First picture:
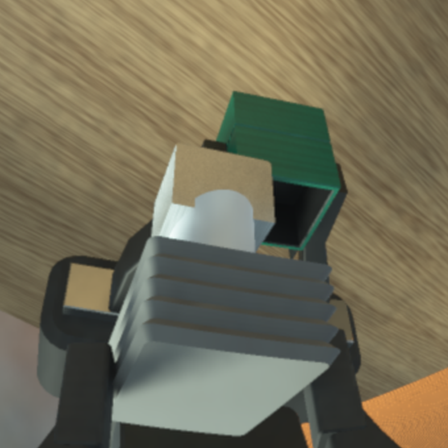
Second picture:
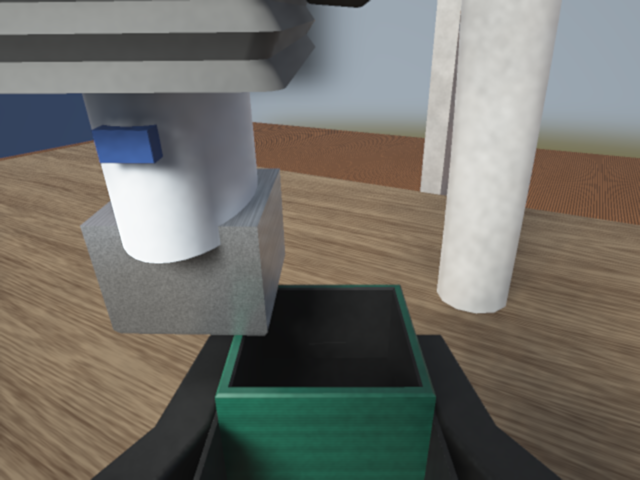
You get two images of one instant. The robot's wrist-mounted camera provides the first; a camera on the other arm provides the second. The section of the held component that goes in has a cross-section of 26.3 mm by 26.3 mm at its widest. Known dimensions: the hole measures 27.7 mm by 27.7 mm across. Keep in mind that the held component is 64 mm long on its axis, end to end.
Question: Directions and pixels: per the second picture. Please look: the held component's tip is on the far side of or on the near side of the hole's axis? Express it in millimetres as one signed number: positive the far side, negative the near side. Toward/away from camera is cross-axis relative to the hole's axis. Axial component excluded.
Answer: 14
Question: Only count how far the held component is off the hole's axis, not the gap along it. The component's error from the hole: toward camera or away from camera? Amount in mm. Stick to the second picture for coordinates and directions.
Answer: Away from camera, 14 mm.
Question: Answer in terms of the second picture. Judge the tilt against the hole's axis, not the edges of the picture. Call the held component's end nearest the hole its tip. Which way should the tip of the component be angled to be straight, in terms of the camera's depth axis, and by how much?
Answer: Toward the camera, 3°
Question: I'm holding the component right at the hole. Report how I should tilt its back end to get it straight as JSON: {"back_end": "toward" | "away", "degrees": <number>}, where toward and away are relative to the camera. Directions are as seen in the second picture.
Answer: {"back_end": "away", "degrees": 3}
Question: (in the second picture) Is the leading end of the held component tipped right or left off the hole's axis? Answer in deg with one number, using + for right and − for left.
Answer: 1
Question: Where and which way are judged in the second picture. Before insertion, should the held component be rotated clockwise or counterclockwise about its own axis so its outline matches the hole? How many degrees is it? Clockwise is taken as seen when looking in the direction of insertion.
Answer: counterclockwise, 2°
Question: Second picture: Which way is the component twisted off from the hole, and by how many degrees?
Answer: Clockwise, 2°
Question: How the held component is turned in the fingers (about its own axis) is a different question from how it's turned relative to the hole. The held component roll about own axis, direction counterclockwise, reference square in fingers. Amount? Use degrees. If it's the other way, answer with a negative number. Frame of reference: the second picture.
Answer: -17
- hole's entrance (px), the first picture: (273, 214)
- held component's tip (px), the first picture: (210, 180)
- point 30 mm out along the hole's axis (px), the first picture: (280, 297)
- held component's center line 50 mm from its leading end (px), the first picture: (205, 344)
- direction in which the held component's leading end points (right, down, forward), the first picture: [0.07, -0.74, 0.67]
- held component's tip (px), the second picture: (211, 292)
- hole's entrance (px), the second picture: (325, 328)
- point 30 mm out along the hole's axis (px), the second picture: (324, 159)
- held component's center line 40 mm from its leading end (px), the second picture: (175, 75)
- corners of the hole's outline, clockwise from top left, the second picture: (257, 288), (392, 288), (419, 385), (231, 385)
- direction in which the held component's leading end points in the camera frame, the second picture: [0.01, 0.87, 0.49]
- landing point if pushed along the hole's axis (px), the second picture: (212, 296)
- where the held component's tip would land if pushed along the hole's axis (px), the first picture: (210, 178)
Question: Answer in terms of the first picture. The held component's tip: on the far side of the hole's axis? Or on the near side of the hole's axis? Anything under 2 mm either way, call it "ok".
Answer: near side
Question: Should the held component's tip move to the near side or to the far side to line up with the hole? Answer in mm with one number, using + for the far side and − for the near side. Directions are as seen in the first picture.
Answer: 17
